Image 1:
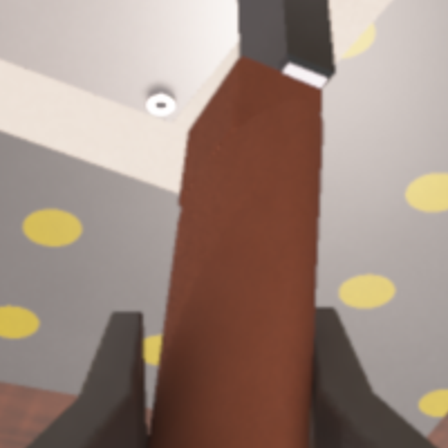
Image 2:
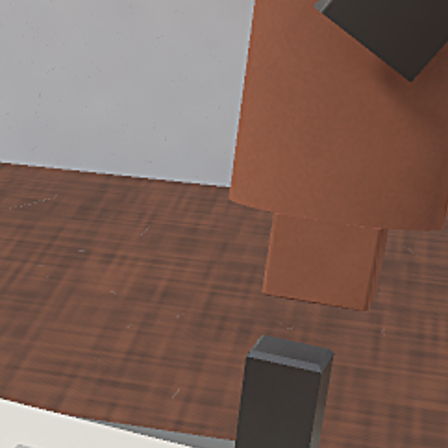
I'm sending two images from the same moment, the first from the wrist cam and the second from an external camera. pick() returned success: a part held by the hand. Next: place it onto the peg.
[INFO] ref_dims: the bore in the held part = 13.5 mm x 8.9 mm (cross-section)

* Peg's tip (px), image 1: (288, 95)
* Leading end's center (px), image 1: (254, 111)
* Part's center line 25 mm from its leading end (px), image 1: (241, 246)
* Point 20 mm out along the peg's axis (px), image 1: (295, 200)
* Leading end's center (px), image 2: (319, 292)
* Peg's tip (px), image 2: (290, 349)
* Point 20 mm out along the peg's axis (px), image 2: (306, 239)
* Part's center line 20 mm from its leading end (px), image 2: (339, 176)
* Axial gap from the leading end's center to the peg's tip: 8.1 mm
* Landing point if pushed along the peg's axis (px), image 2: (313, 335)
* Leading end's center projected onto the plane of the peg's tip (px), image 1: (252, 69)
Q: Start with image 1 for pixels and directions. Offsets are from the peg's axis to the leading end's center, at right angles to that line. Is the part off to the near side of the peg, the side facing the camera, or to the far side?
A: near
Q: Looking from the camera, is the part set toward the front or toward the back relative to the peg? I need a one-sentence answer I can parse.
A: It is set toward the front.
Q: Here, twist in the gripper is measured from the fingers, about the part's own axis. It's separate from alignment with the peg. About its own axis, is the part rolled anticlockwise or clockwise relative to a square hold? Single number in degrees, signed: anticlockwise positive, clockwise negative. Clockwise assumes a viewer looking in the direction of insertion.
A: -26.6
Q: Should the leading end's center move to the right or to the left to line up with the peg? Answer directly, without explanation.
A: Right
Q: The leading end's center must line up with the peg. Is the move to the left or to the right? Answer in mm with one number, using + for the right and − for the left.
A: 5.0
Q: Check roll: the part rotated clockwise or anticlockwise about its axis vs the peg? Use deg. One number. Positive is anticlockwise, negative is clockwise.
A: 4.3
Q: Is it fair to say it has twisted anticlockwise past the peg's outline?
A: Yes
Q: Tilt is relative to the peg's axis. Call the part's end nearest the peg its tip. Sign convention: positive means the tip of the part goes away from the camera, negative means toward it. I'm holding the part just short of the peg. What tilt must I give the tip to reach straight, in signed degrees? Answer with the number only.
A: -3.1
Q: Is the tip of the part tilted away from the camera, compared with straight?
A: Yes
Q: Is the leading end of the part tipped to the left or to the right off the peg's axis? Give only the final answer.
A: Right
